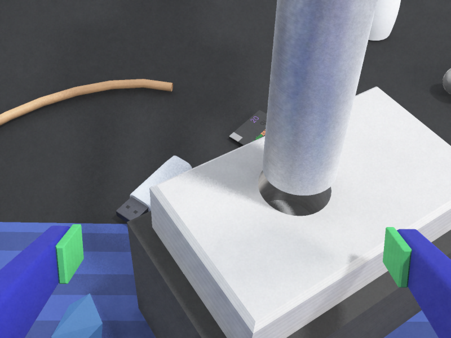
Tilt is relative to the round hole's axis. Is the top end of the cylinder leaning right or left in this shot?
Left.
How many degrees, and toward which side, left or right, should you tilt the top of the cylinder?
4 degrees, right
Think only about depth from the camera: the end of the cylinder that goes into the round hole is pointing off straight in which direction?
Toward the camera
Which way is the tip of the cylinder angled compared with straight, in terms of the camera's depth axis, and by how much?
Toward the camera, 4°
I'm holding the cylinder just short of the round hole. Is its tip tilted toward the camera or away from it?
Toward the camera.
